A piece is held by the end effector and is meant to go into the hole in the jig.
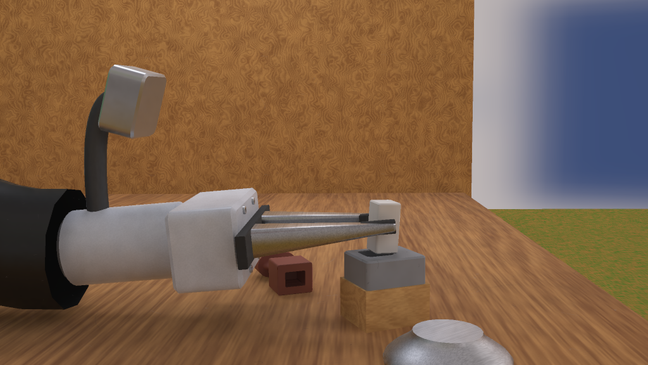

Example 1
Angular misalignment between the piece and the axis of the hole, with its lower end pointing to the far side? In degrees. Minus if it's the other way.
1
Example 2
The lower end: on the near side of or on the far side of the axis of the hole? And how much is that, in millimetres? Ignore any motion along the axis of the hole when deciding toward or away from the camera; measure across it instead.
Can't tell exactly from this view: probably between 7.0 mm to the near side and 6.0 mm to the far side. I'd look again from closer, or from another side.
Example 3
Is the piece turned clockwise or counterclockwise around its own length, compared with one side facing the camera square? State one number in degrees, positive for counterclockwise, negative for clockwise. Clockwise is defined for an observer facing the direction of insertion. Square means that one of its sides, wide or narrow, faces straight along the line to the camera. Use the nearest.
27
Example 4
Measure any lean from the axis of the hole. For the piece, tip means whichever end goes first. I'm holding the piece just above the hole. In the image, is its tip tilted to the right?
No
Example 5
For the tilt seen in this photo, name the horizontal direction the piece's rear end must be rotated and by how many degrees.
Left, 4°
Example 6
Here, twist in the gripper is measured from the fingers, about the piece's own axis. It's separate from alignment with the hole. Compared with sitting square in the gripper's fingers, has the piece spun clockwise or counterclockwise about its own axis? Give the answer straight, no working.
Counterclockwise
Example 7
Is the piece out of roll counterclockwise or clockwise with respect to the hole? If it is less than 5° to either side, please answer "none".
none
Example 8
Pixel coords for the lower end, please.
(381, 251)
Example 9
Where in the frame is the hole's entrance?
(375, 252)
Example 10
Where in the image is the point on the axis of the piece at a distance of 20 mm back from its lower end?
(384, 220)
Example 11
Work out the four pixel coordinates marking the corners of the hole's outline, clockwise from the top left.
(356, 251), (381, 248), (394, 254), (368, 257)
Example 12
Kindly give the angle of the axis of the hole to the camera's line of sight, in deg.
77
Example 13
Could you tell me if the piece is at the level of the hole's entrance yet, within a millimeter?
Yes
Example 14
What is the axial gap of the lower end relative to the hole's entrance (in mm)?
0.8
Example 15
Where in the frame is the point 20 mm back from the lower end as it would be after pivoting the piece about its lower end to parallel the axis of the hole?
(381, 220)
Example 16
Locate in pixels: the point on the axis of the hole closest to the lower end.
(375, 251)
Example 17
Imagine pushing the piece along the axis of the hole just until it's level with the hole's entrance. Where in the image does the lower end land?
(381, 252)
